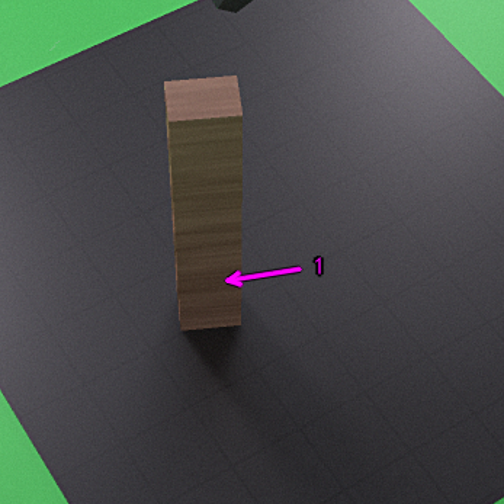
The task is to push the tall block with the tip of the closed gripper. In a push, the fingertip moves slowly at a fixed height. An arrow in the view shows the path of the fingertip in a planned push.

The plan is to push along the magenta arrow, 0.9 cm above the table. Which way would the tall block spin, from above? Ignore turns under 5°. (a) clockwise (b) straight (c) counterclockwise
c

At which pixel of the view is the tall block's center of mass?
(206, 214)

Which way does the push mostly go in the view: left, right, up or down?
left
